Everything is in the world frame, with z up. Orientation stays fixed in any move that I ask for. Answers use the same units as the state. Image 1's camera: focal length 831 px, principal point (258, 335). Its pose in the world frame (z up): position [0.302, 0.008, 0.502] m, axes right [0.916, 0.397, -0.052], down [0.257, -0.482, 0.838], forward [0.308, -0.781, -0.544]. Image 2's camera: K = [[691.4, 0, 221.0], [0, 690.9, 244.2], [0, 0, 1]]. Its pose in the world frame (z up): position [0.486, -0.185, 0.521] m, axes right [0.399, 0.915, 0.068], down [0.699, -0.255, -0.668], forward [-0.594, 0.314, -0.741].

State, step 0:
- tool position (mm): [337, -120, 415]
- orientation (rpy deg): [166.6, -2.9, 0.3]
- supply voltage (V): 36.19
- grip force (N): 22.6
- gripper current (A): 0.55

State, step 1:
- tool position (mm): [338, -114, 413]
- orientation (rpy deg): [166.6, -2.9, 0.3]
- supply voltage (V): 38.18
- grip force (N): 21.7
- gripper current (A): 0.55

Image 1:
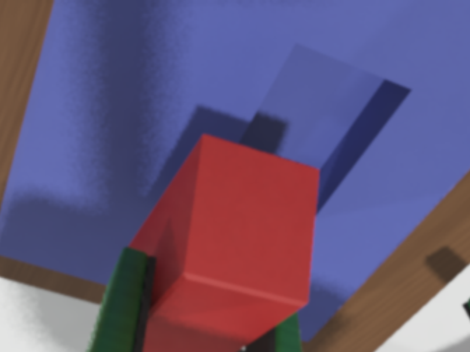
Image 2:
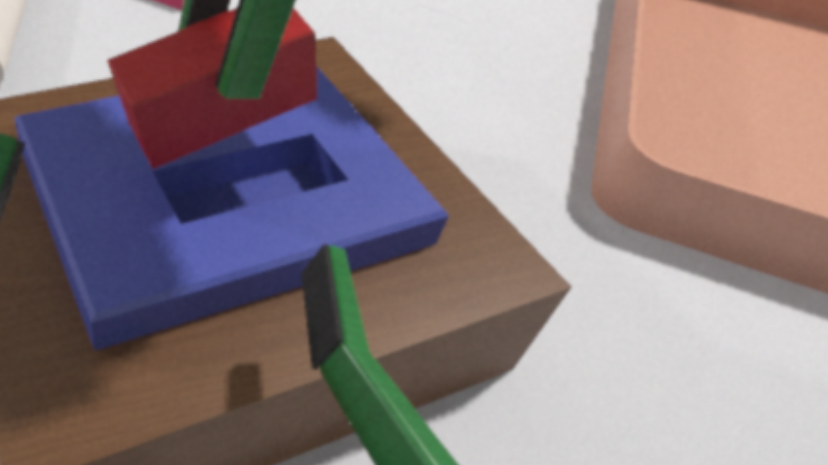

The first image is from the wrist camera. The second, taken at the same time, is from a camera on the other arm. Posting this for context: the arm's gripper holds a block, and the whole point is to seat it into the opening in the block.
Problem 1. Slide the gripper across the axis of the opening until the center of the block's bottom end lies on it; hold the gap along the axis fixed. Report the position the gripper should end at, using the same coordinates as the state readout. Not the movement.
[352, -109, 413]
